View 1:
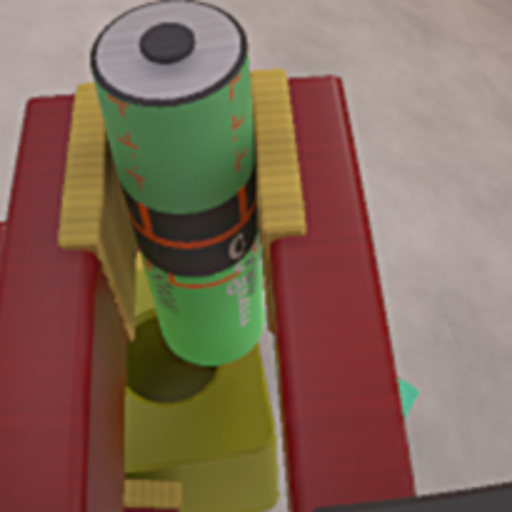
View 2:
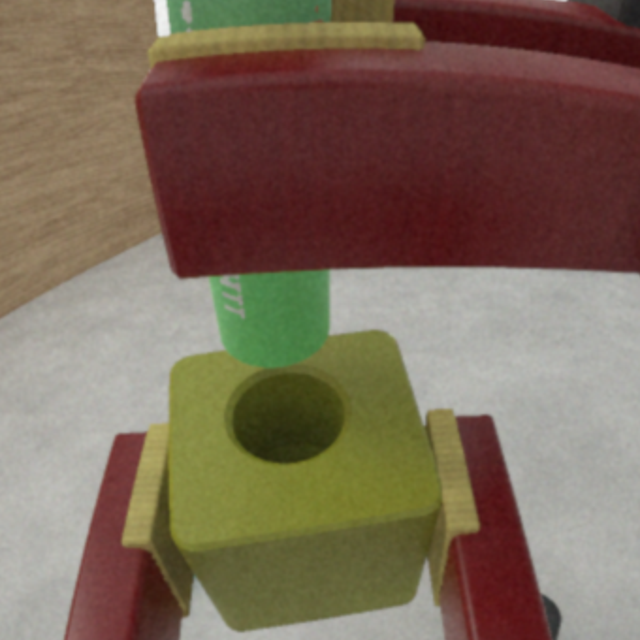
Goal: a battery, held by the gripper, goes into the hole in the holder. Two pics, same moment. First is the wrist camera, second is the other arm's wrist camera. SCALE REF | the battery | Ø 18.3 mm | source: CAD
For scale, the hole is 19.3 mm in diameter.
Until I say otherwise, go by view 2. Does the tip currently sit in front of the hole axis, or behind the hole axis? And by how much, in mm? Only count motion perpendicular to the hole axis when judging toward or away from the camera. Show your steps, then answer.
View 2: tip at (275, 328), hole at (287, 411)
View 1: tip at (212, 320), hole at (167, 354)
Let g be the gap along the axis, d the offset away from view 2's camera, and s the offset to the right in view 2
s ≈ -0.3 mm
In view 2 it looks 13.9 mm out along the axis: 0.61 g + 0.79 d = 13.9
In view 1 it looks 9.5 mm across the axis (right is positive): 0.99 d - 0.15 s = 9.5
Solving: g = 10.4 mm, d = 9.6 mm
Final answer: 9.6 mm behind
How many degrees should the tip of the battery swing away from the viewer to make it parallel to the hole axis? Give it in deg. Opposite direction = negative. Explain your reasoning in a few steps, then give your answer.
Tip at (275, 328)
50 mm back along its center line: (249, 24)
If it were straight, that would be at (244, 25)
The difference has a component of 0.1 px toward the viewer
At about 2.11 px/mm, that's 0.1 / 2.11 = 0.0 mm
Its tail end leans asin(0.0 / 50) = 0° that way
Final answer: 0
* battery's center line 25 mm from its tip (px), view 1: (199, 243)
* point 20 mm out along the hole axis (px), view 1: (151, 302)
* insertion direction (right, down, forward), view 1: [0.04, 0.70, 0.72]
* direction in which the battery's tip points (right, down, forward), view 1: [0.04, 0.69, 0.73]
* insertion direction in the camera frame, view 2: [-0.04, 0.55, 0.83]
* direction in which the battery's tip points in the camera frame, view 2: [-0.05, 0.56, 0.83]
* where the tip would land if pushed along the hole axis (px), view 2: (280, 369)
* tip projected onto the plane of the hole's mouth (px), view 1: (217, 346)
